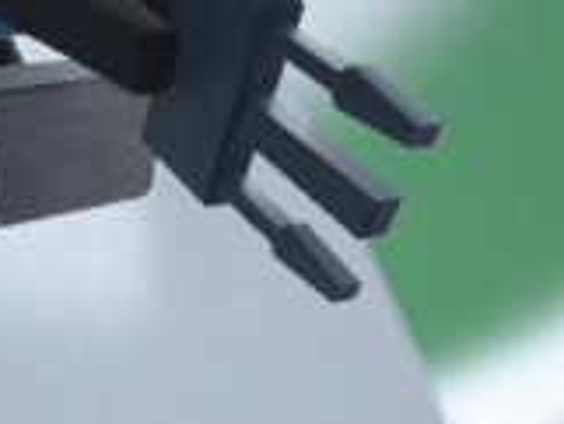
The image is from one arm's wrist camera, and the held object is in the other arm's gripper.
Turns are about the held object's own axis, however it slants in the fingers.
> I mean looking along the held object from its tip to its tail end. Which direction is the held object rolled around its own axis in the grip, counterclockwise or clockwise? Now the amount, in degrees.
4.0 degrees clockwise
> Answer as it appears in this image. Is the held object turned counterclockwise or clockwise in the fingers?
clockwise
